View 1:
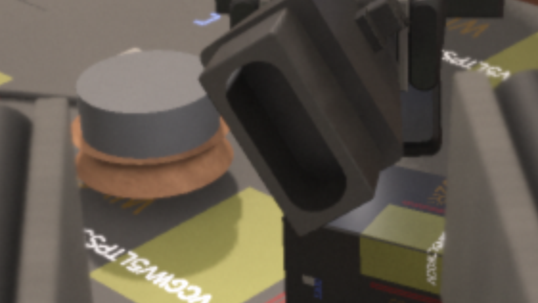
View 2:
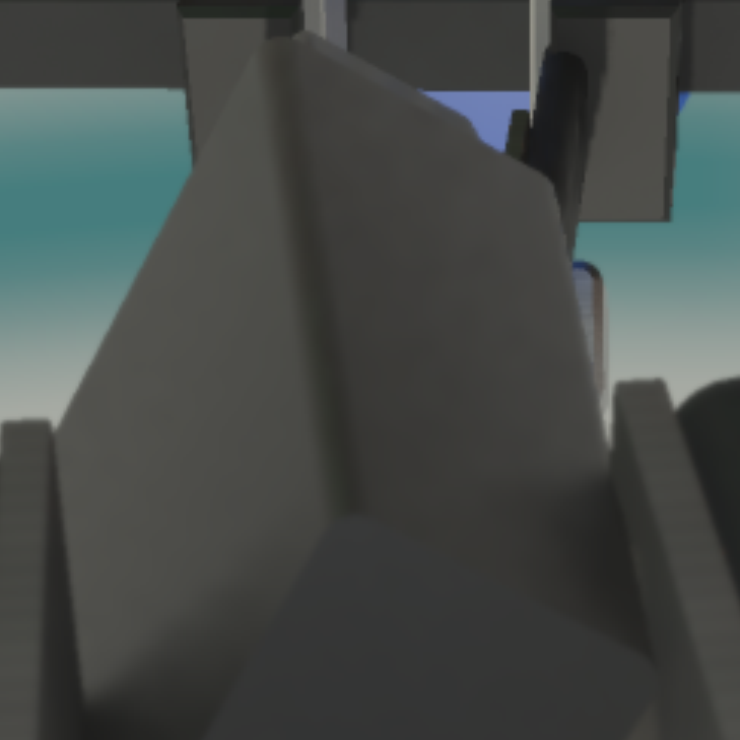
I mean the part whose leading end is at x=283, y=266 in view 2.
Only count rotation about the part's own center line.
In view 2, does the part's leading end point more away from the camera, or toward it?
Away

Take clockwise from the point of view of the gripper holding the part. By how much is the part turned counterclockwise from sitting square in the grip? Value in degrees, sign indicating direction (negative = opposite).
-32

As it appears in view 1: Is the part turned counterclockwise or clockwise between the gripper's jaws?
Counterclockwise

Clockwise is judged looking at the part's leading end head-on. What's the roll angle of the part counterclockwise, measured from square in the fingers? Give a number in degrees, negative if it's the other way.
+32
